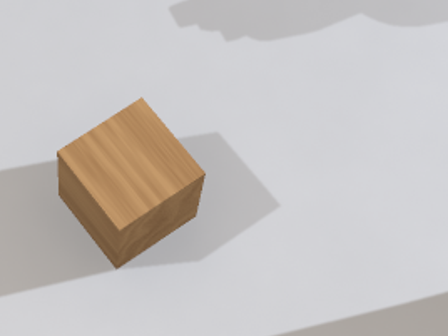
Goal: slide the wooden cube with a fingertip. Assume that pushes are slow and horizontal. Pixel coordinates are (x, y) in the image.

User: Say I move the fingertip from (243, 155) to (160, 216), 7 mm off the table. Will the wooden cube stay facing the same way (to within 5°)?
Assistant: No.
